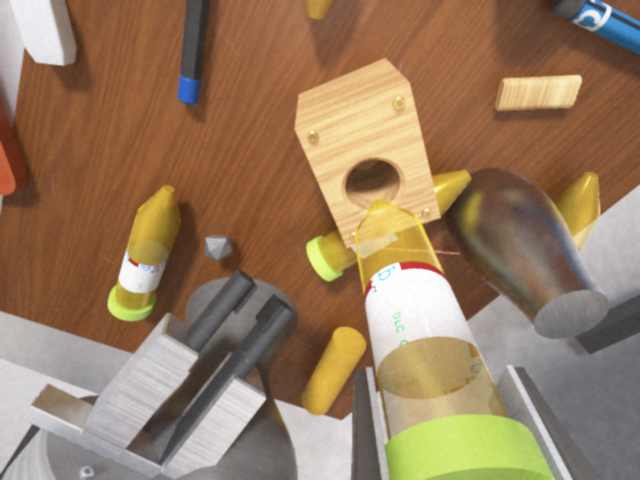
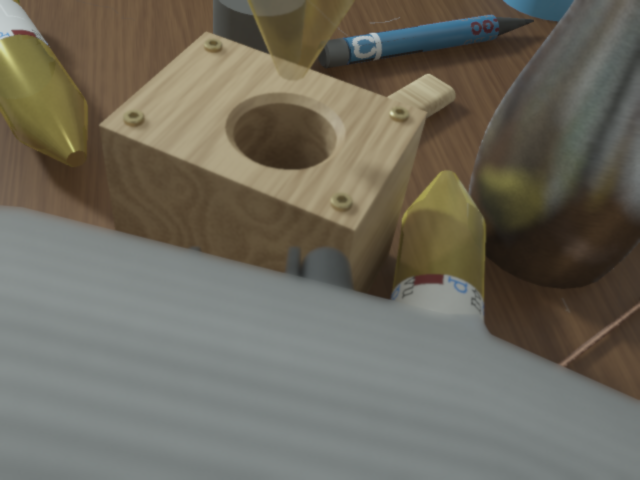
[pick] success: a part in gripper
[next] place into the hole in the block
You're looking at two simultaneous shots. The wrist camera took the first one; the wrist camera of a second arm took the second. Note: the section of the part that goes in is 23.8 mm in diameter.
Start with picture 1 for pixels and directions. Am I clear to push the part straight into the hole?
Yes. It's lined up and straight, so guide it straight in.
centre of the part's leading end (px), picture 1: (379, 205)
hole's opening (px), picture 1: (373, 187)
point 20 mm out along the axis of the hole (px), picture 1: (380, 211)
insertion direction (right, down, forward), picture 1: [-0.02, -0.58, 0.81]
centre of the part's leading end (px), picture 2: (291, 72)
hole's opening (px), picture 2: (285, 129)
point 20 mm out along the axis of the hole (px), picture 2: (292, 55)
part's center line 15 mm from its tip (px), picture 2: (297, 9)
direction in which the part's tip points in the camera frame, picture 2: [-0.11, 0.67, 0.74]
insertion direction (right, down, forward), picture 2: [-0.11, 0.67, 0.74]
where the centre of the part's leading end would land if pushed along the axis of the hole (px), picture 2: (286, 128)
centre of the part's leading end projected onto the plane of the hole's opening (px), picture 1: (373, 187)
